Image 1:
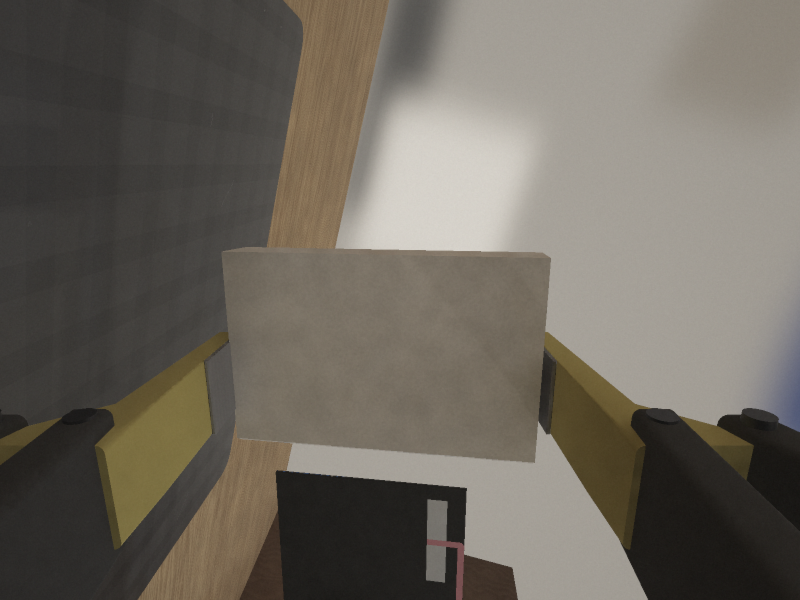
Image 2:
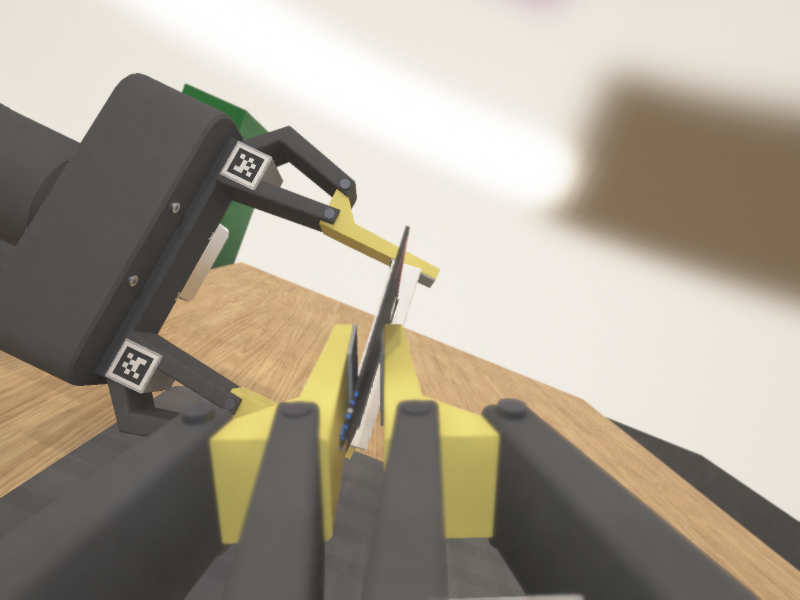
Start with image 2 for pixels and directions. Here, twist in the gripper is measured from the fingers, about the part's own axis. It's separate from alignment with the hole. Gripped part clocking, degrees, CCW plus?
-18°
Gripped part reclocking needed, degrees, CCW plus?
+18°
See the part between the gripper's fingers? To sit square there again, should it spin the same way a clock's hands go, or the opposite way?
It should spin the opposite way to a clock's hands, by 18°.
